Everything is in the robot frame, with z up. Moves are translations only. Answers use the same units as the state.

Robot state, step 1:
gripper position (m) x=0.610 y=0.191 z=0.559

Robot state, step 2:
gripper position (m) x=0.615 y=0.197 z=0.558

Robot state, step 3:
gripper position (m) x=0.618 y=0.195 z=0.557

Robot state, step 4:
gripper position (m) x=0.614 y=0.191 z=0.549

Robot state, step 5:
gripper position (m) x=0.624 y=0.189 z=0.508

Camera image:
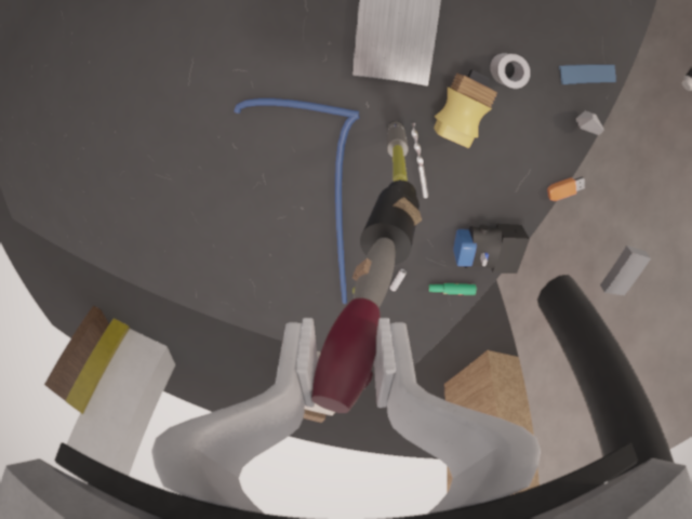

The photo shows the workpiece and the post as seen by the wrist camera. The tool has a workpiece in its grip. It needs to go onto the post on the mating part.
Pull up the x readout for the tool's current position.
0.624
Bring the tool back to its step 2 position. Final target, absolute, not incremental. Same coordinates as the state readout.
x=0.615 y=0.197 z=0.558
